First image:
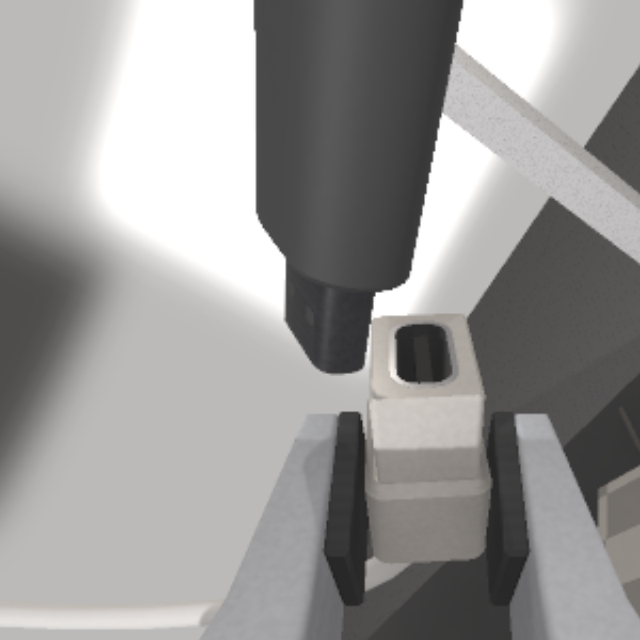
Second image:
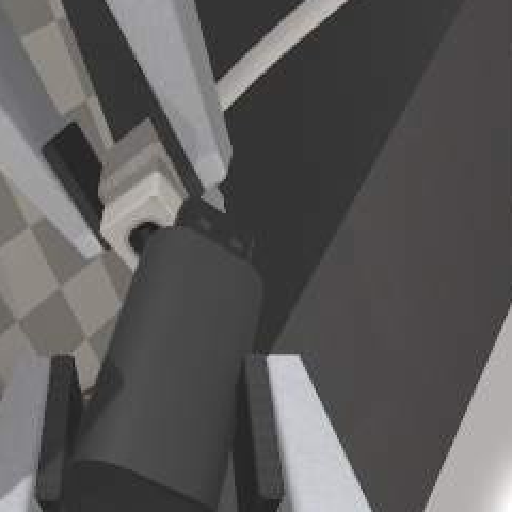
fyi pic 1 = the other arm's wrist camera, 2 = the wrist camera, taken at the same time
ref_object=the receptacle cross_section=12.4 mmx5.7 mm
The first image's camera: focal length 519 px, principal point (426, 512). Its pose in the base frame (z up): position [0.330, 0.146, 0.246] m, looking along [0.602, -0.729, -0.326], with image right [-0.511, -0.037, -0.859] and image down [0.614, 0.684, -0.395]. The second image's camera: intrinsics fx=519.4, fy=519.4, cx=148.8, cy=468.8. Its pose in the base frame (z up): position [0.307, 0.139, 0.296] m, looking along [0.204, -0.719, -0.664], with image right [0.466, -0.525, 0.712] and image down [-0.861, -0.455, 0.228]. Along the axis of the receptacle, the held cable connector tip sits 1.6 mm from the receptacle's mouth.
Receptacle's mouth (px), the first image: (422, 351)
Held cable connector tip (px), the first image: (323, 342)
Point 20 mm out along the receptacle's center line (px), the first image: (417, 119)
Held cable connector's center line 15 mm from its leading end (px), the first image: (337, 179)
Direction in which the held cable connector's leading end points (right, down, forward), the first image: [-0.22, 0.68, 0.70]
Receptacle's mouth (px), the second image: (160, 256)
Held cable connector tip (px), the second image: (216, 226)
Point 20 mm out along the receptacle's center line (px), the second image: (154, 342)
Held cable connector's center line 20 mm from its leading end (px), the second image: (187, 328)
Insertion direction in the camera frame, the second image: [0.06, -0.83, 0.56]
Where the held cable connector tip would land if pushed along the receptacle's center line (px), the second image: (216, 220)
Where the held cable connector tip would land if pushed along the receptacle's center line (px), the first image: (325, 356)
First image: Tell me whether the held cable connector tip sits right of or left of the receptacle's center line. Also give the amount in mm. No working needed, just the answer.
Left, 10.3 mm
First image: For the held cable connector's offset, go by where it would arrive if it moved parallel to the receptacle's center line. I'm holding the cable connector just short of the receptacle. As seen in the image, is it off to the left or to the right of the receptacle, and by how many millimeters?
To the left, 10.3 mm
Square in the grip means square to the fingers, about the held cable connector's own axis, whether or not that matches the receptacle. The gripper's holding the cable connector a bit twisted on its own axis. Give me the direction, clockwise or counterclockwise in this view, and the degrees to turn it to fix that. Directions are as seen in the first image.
Counterclockwise, 27°
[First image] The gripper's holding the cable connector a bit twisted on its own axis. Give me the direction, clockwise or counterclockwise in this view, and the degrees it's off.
Clockwise, 27°
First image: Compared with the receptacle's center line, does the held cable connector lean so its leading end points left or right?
Left
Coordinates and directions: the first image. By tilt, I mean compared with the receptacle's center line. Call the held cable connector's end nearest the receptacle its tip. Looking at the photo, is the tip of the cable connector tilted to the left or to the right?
To the left.
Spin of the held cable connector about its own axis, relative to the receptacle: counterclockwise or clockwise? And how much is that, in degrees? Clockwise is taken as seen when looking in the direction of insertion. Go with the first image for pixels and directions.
Counterclockwise, 25°
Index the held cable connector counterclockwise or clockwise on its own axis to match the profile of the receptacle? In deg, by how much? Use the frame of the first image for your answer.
Clockwise, 25°
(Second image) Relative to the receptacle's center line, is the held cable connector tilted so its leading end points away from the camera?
No
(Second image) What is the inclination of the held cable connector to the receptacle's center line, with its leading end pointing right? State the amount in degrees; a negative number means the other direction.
11
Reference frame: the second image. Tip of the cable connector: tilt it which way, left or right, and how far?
11° to the left
